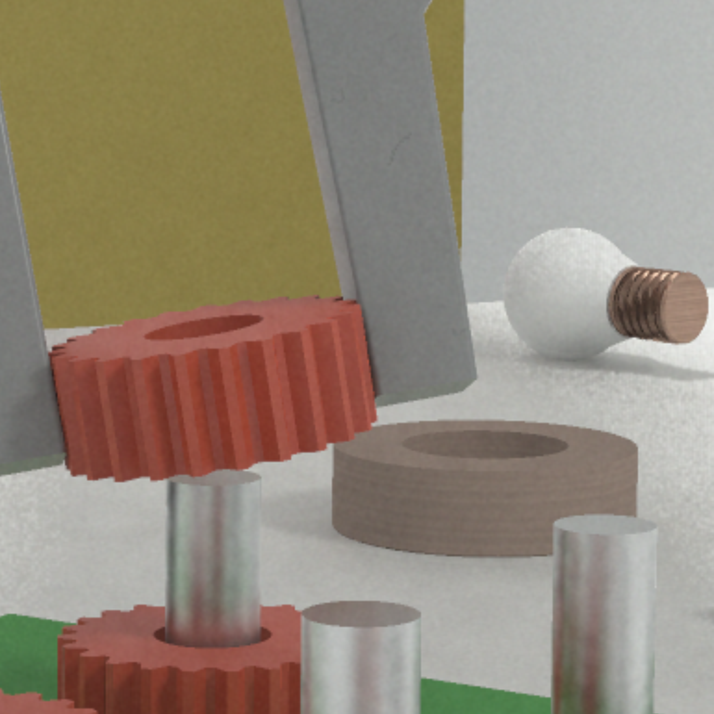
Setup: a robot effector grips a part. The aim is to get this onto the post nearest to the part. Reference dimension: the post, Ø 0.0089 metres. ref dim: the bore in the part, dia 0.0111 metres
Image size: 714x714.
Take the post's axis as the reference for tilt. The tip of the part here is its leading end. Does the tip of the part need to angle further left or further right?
Further left

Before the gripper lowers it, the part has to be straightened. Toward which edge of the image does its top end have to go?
Right

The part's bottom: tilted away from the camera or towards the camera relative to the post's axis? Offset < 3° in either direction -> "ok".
ok

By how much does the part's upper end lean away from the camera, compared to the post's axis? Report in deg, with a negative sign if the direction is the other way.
-1

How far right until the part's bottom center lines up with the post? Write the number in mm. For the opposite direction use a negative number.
-0.8

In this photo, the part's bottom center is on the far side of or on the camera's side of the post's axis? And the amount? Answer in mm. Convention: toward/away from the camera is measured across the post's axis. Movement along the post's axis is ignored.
camera's side, 4.0 mm

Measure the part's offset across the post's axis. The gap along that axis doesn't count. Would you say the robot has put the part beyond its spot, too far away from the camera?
No

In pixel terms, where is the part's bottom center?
(222, 442)

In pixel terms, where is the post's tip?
(213, 477)

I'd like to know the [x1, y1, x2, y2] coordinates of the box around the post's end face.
[165, 468, 261, 485]

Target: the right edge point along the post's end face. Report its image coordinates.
(261, 477)

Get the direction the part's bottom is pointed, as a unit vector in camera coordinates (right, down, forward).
[0.15, 0.98, 0.12]

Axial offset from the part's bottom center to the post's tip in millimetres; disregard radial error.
3.9 mm

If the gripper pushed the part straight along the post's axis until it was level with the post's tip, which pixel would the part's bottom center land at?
(221, 484)

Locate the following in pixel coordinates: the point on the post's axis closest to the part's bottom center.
(213, 435)
